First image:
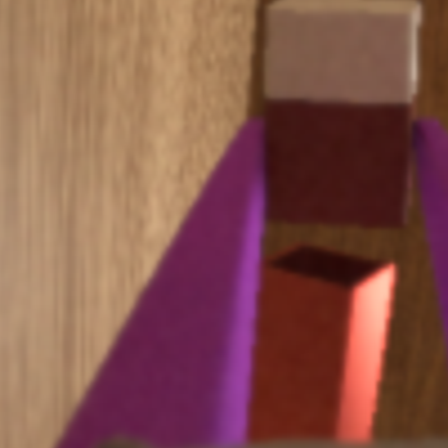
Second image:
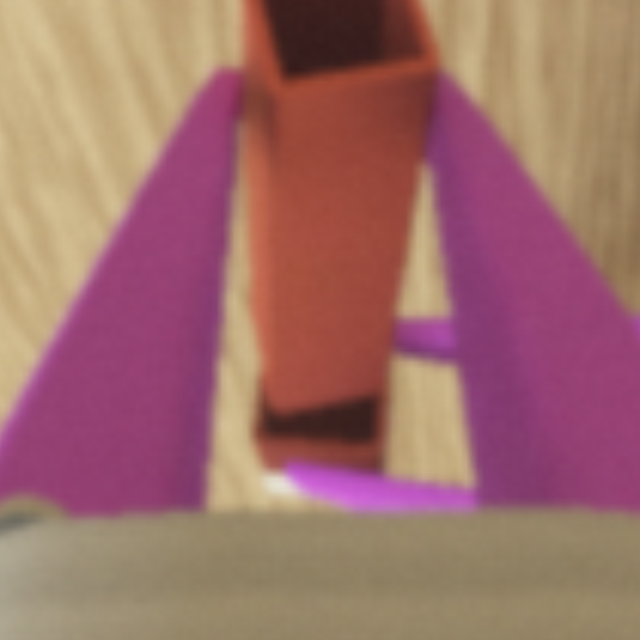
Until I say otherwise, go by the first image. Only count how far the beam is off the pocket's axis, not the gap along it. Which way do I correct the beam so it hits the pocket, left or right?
right

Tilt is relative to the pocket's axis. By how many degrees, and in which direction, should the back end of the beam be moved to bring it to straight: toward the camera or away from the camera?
4°, away from the camera

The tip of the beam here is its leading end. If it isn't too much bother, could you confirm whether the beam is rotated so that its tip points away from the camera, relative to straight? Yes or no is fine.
Yes

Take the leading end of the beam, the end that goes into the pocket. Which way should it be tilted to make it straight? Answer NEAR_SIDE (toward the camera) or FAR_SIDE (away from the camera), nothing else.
NEAR_SIDE

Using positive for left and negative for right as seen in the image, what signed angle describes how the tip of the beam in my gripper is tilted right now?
-5°

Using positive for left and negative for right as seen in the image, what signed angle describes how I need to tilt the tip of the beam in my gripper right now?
5°

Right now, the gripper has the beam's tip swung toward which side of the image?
Right
